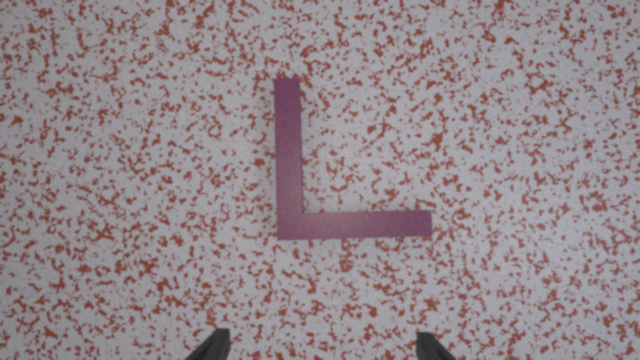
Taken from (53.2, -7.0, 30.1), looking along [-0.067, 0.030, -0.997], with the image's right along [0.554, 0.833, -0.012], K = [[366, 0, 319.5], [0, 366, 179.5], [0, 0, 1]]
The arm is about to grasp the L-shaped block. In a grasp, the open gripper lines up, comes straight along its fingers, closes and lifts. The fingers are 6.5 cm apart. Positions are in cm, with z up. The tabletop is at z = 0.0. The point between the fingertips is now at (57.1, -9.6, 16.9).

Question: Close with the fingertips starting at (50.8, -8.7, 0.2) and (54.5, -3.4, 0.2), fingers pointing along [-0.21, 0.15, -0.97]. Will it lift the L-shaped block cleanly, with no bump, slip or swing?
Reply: No.
